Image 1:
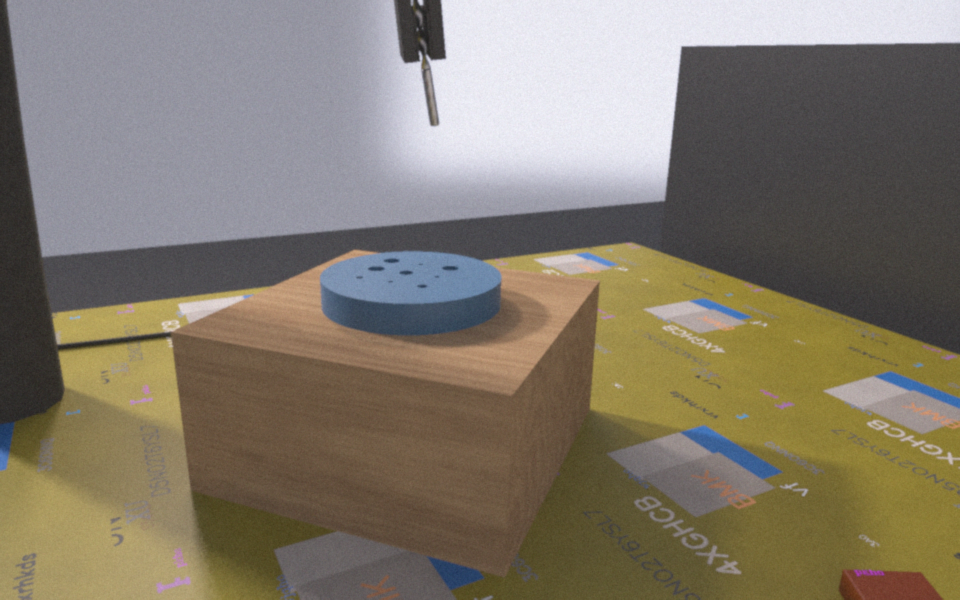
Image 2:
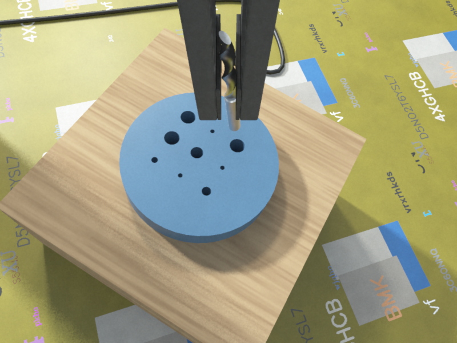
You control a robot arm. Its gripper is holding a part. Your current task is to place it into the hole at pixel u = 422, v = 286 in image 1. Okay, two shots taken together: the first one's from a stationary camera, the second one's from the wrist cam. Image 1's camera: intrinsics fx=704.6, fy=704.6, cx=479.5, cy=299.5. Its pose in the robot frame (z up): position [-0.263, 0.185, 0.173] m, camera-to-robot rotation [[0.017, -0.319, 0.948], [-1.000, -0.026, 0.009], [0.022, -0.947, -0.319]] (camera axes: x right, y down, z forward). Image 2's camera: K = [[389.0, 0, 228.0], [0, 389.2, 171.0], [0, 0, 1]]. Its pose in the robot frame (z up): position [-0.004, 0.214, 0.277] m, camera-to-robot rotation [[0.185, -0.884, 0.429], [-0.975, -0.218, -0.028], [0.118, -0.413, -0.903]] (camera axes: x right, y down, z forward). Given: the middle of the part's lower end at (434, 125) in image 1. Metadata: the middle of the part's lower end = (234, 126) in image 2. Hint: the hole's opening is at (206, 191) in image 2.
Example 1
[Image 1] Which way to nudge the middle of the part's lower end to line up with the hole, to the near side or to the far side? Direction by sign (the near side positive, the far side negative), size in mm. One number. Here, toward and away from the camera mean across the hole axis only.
-3
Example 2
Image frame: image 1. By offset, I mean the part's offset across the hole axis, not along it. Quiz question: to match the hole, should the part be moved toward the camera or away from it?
Away from it
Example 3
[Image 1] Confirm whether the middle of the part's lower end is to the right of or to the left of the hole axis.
Right
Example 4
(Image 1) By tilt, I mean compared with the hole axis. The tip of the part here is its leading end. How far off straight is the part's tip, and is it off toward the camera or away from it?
10°, away from the camera
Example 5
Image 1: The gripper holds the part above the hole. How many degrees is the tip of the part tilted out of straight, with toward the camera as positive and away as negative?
-10°
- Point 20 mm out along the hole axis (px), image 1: (422, 248)
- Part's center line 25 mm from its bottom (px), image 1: (426, 71)
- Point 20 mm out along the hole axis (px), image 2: (208, 177)
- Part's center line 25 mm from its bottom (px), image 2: (231, 97)
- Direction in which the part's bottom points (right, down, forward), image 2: [0.06, 0.28, 0.96]
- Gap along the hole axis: 81 mm
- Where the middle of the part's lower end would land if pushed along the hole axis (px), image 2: (216, 197)
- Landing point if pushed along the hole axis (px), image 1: (434, 287)
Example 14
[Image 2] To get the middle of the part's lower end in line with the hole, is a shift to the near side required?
No
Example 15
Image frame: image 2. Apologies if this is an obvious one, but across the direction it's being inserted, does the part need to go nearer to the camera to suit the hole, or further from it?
further
